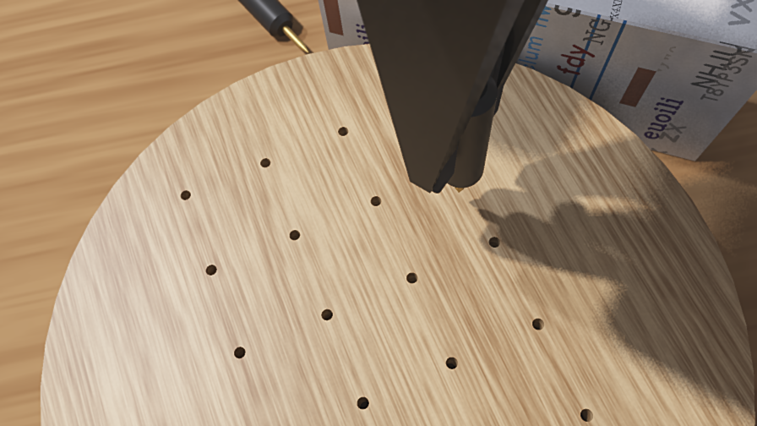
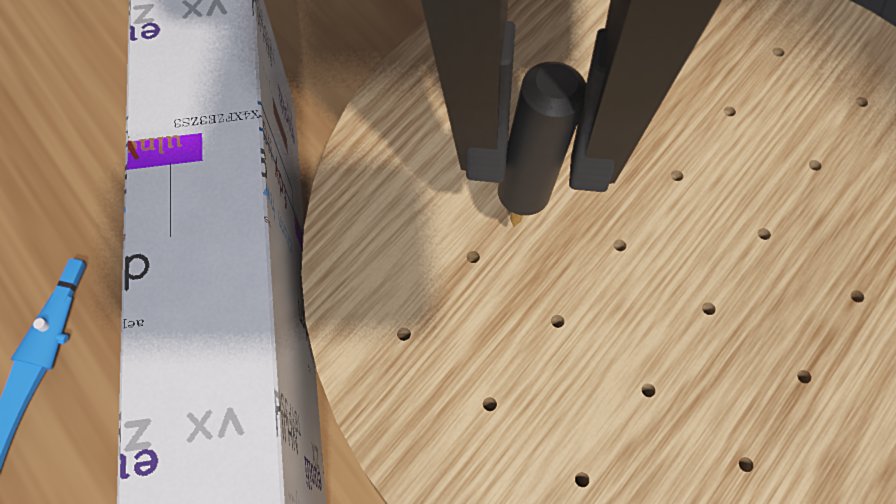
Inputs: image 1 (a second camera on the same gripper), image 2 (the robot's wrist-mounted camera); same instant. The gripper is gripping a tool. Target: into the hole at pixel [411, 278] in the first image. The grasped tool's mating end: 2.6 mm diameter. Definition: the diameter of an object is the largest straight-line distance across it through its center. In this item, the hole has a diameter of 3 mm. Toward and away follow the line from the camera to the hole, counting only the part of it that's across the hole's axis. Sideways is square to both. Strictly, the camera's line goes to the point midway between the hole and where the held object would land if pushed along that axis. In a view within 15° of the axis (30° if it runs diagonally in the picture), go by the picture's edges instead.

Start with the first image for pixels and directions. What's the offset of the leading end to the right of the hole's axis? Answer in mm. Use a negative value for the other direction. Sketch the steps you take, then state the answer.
Leading end at (458, 192), hole at (411, 278)
Gap along the axis ≈ 6.3 mm
Pushed straight in, it lands at (457, 201)
Its miss has a component of 40.4 px right
Scale that way ≈ 3.83 px/mm
Offset = 40.4 / 3.83 = 10.5 mm
Answer: 10.5
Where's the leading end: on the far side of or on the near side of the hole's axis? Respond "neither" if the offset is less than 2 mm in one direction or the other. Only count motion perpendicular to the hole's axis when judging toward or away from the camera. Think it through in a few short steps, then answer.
The first image: leading end at (458, 192), hole at (411, 278)
The second image: leading end at (513, 226), hole at (619, 245)
Let g be the gap along the axis, d the offset away from the first image's camera, and s the offset to the right in the first image
s ≈ 10.5 mm
In the first image it looks 21.8 mm out along the axis: 0.28 g + 0.95 d - 0.11 s = 21.8
In the second image it looks -6.3 mm out along the axis: 0.46 g - 0.68 d + 0.57 s = -6.3
Solving: g = 6.3 mm, d = 22.3 mm
Answer: far side
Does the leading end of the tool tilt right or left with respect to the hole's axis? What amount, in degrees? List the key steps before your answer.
Leading end at (458, 192)
30 mm back along its center line: (463, 140)
If it were straight, that would be at (466, 136)
The difference has a component of 2.7 px left
At about 4.65 px/mm, that's 2.7 / 4.65 = 0.6 mm
Its back end leans asin(0.6 / 30) = 1° that way, so its leading end points right
Answer: 1° right
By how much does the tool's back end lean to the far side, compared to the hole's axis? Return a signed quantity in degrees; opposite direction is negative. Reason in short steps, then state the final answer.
If it were straight, the tool would be seen about 24° from end-on
It's seen about 22° from end-on
Its back end leans 24 - 22 = 2° to the near side, so its leading end points to the far side
Answer: -2
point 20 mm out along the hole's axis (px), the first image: (411, 253)
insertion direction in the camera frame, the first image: [0.06, 0.37, 0.93]
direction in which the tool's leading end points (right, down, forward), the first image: [0.08, 0.34, 0.94]
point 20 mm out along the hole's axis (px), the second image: (640, 204)
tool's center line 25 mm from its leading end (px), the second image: (530, 169)
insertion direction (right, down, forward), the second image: [-0.01, 0.41, 0.91]
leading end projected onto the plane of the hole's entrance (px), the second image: (511, 238)
